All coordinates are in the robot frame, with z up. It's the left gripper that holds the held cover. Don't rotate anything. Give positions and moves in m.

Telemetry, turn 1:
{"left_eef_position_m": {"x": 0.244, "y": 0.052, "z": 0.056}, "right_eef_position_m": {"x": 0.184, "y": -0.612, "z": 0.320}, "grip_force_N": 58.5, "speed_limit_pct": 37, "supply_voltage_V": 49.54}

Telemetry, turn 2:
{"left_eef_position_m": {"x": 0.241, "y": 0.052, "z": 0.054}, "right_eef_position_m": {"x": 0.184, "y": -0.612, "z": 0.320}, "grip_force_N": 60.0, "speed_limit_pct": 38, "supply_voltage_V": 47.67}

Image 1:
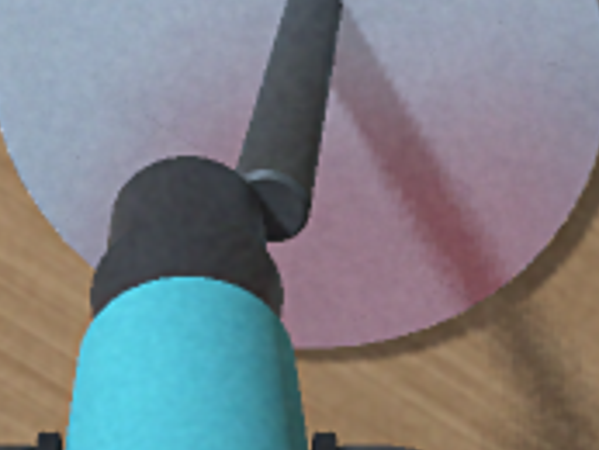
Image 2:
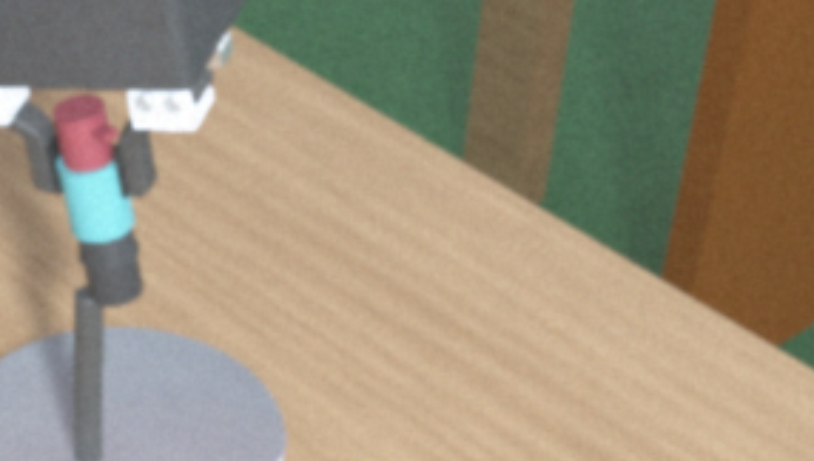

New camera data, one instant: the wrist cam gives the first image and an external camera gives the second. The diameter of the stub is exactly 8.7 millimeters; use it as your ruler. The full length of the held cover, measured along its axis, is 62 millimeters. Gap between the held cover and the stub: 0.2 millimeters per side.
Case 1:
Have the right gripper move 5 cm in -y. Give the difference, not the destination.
{"x": 0.000, "y": -0.050, "z": 0.000}
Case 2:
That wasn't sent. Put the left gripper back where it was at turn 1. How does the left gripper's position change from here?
{"x": 0.003, "y": 0.000, "z": 0.002}
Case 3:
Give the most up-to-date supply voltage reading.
47.67 V
